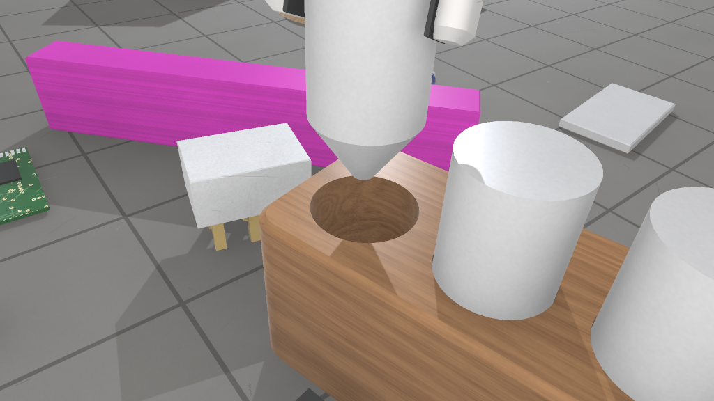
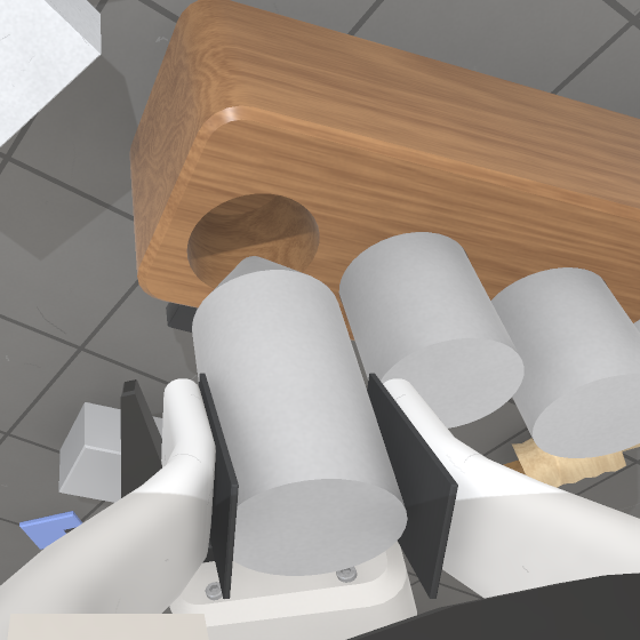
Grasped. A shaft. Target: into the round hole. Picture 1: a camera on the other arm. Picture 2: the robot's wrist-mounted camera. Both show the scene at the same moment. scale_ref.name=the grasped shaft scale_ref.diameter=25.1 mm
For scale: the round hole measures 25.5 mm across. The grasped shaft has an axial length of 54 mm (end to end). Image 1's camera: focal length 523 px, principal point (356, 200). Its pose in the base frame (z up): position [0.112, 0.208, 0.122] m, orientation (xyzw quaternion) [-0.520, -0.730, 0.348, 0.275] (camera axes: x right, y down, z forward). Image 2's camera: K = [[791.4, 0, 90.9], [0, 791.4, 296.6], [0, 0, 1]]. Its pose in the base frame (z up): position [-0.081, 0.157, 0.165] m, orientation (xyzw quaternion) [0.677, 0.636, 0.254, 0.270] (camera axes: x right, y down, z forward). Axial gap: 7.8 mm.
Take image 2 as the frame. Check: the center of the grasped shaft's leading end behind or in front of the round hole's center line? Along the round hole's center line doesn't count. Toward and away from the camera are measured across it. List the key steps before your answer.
Image 2: leading end at (252, 266), round hole at (252, 247)
Image 1: leading end at (363, 173), round hole at (364, 206)
Let g be the gap along the axis, d the offset away from image 2's camera, and s the offset to the right in image 2
s ≈ -0.9 mm
In image 2 it looks 3.5 mm out along the axis: 0.66 g + 0.75 d = 3.5
In image 1 it looks 7.5 mm out along the axis: 0.79 g - 0.62 d - 0.01 s = 7.5
Solving: g = 7.8 mm, d = -2.2 mm
Answer: in front
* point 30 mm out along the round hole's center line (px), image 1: (372, 87)
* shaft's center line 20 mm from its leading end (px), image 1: (367, 92)
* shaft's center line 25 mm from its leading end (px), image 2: (274, 368)
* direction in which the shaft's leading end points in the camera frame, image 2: [0.00, -0.69, 0.73]
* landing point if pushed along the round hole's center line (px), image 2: (246, 239)
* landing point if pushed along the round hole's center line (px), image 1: (361, 200)
